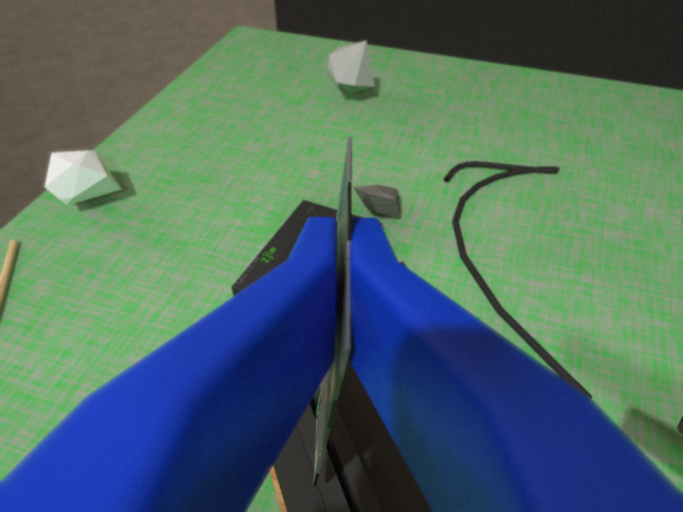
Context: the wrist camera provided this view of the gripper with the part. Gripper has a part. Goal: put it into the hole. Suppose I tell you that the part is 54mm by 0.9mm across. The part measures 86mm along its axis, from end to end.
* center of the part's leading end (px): (318,398)
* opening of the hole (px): (325,434)
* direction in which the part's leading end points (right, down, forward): [-0.11, 0.60, 0.79]
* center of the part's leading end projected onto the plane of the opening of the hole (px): (320,421)

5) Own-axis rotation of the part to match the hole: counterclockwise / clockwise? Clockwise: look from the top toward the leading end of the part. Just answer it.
counterclockwise

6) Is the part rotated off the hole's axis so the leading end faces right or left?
left

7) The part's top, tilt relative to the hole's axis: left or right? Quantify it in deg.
6° right

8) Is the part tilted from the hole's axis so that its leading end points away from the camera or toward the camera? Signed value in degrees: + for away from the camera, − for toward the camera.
+9

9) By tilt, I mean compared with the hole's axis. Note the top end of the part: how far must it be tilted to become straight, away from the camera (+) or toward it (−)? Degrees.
9°

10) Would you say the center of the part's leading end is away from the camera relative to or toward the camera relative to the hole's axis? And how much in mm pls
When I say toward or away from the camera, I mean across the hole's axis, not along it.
4.9 mm away

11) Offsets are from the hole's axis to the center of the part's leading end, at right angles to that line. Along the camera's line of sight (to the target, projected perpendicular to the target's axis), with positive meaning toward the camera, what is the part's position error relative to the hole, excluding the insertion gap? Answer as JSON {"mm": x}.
{"mm": -4.9}
